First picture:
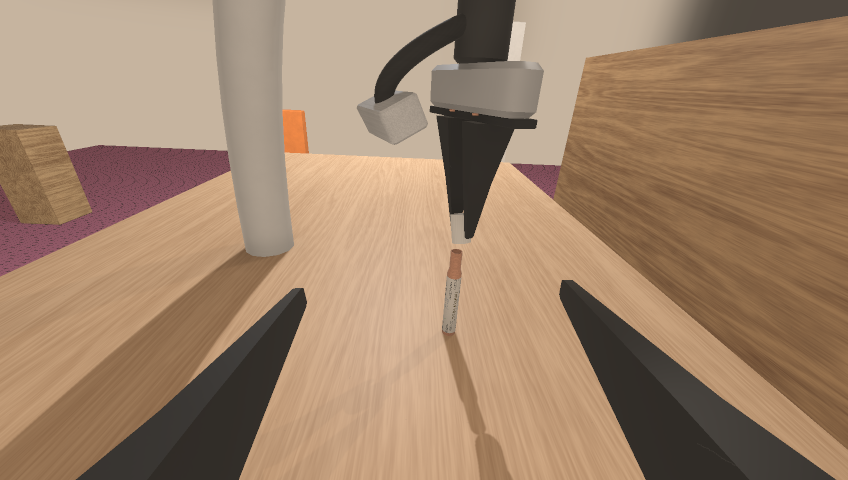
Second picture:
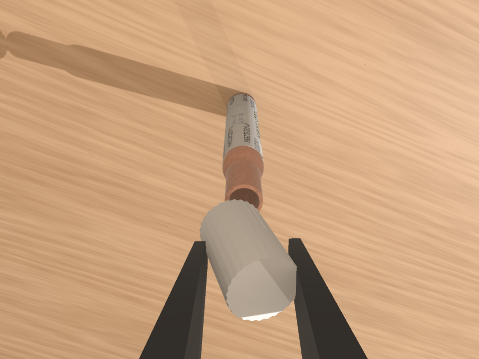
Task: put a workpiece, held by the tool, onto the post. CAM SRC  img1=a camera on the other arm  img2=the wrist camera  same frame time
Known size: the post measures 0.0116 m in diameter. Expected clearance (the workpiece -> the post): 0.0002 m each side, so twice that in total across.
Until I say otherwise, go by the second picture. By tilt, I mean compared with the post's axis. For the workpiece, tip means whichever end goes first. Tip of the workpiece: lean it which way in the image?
Right
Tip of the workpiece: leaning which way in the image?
Left
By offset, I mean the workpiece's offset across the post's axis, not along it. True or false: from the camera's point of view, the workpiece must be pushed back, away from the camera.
False
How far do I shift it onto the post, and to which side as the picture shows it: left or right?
3.8 mm to the right
